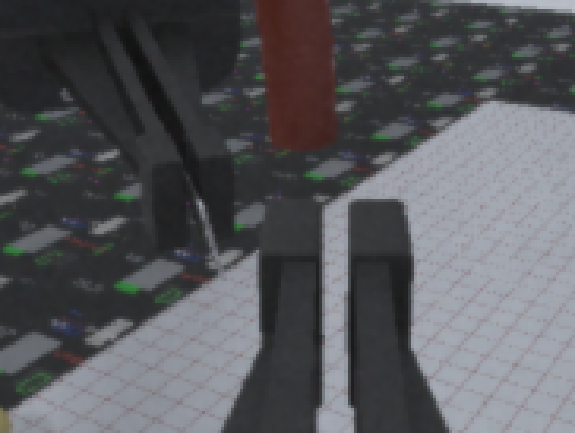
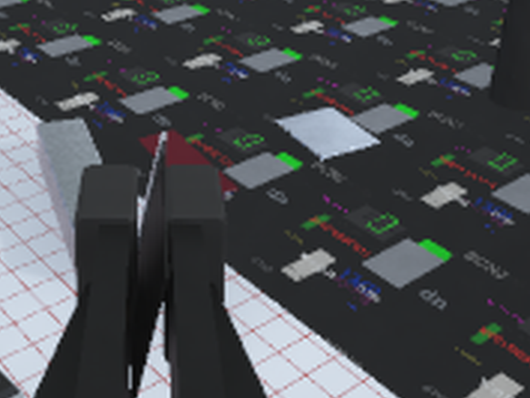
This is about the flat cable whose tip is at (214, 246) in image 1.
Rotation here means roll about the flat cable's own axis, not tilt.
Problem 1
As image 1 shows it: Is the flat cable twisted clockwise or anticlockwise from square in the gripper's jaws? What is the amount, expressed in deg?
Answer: anticlockwise, 12 degrees

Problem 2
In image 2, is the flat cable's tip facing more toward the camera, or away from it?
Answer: away

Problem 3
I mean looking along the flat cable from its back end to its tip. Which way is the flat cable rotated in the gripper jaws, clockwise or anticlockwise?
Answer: clockwise
